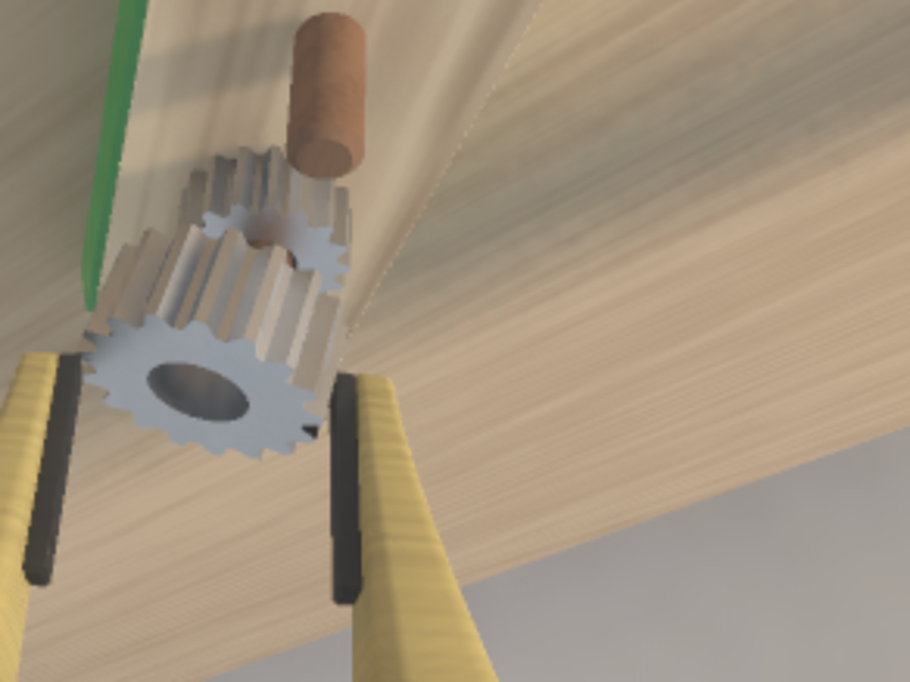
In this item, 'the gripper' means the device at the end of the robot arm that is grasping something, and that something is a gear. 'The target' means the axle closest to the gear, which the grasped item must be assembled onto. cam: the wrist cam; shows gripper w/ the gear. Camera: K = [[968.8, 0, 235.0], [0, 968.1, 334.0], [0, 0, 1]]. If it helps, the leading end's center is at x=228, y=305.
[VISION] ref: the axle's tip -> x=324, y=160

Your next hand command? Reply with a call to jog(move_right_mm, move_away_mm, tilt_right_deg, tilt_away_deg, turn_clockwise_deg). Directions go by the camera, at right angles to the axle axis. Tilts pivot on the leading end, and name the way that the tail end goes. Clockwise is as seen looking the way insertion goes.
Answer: jog(10.1, -5.9, 11, -1, 0)
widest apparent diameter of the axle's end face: 56 px
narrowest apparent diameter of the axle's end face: 40 px
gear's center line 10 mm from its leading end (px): x=204, y=375
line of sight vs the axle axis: 45 degrees
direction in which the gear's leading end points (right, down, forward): [0.27, -0.80, 0.53]
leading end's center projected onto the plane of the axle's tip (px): x=242, y=187
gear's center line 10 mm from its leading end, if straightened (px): x=220, y=377
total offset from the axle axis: 12 mm
